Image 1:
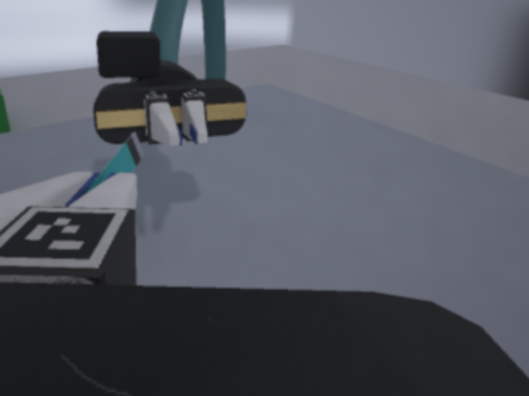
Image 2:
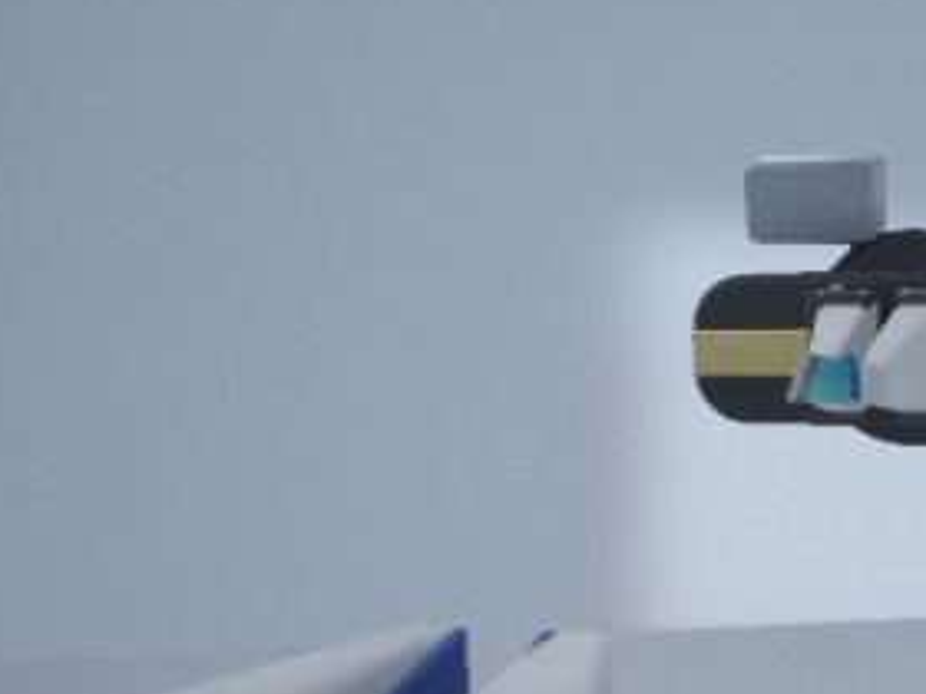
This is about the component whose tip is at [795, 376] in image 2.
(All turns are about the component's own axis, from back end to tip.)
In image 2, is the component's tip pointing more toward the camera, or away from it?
Toward
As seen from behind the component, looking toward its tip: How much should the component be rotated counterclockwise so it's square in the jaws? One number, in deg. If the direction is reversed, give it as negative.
-19
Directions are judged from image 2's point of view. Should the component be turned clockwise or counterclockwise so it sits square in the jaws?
Counterclockwise
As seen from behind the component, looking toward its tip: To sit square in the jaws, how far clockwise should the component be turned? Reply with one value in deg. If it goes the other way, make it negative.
19
